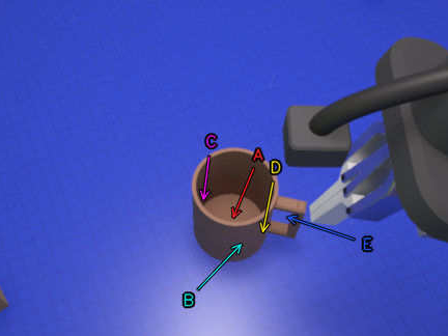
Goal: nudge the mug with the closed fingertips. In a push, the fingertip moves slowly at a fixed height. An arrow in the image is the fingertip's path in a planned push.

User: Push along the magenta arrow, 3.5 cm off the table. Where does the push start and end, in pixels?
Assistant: From (209, 156) to (203, 199)

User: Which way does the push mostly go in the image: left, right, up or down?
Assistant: down

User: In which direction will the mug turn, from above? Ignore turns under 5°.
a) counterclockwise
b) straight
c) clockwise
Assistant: a
